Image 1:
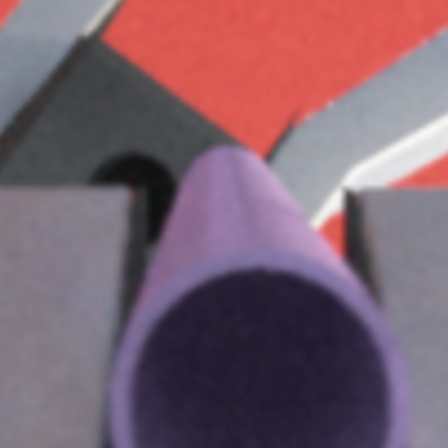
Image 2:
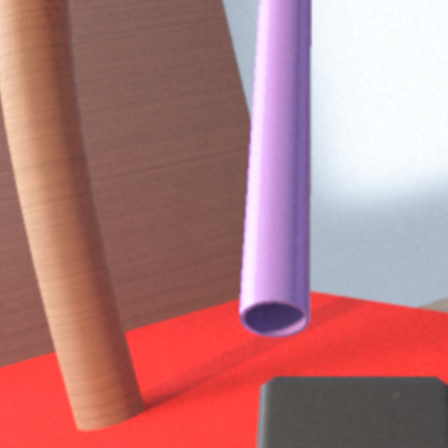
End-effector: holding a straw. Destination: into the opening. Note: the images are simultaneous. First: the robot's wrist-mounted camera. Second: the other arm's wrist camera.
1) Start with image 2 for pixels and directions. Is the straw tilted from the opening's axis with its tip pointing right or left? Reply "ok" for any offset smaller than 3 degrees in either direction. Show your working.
Tip at [275, 319]
50 mm back along its center line: [283, 78]
If it were straight, that would be at [288, 71]
The difference has a component of 5.1 px left
At about 5.71 px/mm, that's 5.1 / 5.71 = 0.9 mm
Its rear end leans asin(0.9 / 50) = 1° that way, so its tip points right
Final answer: ok
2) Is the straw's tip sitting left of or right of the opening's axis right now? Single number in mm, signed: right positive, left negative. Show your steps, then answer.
Tip at [275, 319], opening at [332, 407]
Gap along the axis ≈ 10.5 mm
Pushed straight in, it lands at [271, 387]
Its miss has a component of 62.0 px left
Scale that way ≈ 7.26 px/mm
Offset = 62.0 / 7.26 = 8.5 mm
Final answer: -8.5
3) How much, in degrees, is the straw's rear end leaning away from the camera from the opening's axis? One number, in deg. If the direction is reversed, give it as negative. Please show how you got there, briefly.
Tip at [275, 319]
50 mm back along its center line: [283, 78]
If it were straight, that would be at [288, 71]
The difference has a component of 7.5 px farther from the camera
At about 4.31 px/mm, that's 7.5 / 4.31 = 1.7 mm
Its rear end leans asin(1.7 / 50) = 2° that way, so its tip points closer to the camera
Final answer: 2
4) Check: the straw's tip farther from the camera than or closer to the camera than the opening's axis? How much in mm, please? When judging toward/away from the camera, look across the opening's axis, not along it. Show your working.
Tip at [275, 319], opening at [332, 407]
Gap along the axis ≈ 10.5 mm
Pushed straight in, it lands at [271, 387]
Its miss has a component of 18.6 px closer to the camera
Scale that way ≈ 3.01 px/mm
Offset = 18.6 / 3.01 = 6.2 mm
Final answer: Closer, 6.2 mm
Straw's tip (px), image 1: [229, 195]
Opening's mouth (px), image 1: [131, 200]
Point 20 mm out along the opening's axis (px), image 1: [125, 201]
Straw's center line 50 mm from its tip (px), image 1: [232, 221]
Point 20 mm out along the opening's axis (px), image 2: [333, 287]
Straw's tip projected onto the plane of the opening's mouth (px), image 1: [228, 195]
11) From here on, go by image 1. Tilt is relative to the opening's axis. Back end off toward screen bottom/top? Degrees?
Toward screen bottom, 2°
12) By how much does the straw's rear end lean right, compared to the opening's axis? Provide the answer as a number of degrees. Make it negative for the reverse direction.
0
